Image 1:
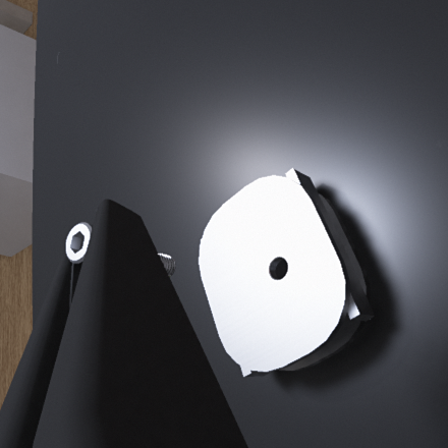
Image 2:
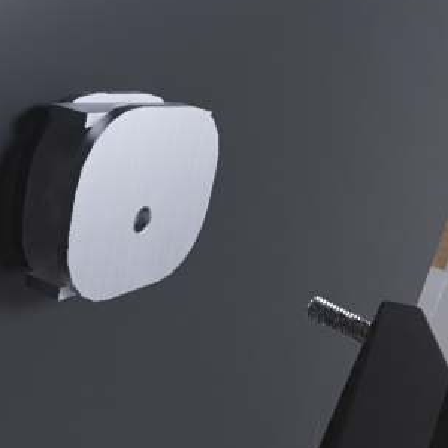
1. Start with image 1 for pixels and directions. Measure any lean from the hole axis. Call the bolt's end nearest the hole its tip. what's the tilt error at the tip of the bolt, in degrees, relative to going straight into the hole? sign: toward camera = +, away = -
-4°
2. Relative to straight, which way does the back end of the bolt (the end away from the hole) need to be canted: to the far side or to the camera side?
Far side
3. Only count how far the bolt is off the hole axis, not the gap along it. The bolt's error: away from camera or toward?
Toward the camera.
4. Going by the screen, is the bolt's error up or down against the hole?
The error is down on the screen.
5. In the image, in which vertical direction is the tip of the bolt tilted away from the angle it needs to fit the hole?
Down
